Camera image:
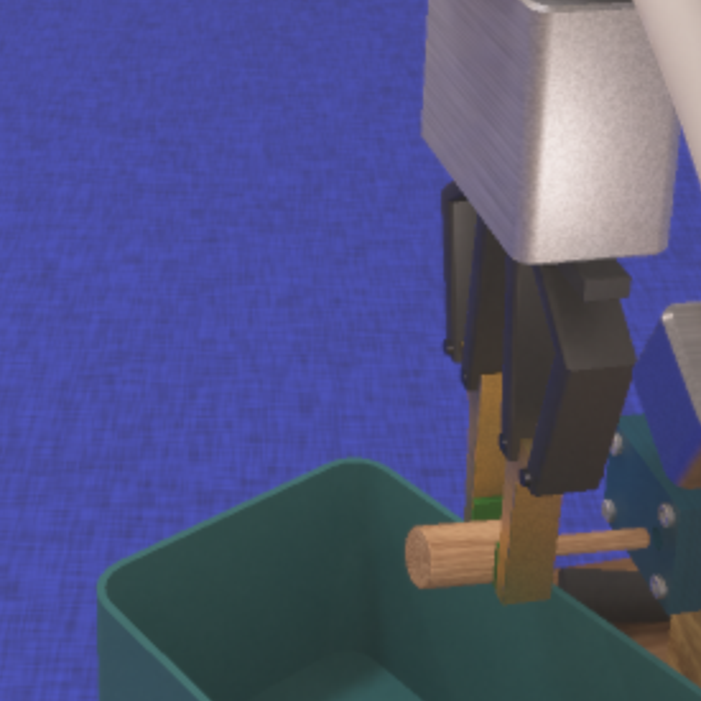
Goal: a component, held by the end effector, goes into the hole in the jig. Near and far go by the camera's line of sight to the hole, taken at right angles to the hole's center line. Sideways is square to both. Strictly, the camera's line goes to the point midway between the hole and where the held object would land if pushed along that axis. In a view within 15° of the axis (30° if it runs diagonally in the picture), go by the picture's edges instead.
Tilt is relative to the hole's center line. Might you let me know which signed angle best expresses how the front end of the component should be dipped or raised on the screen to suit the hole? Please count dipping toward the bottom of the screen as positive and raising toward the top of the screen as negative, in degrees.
-2°
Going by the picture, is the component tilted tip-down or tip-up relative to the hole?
tip-down
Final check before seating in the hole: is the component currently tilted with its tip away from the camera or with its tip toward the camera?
It is tilted with its tip 11° away from the camera.
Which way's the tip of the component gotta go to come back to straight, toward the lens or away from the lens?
Toward
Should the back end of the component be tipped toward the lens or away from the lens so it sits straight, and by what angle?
Away from the lens, 11°
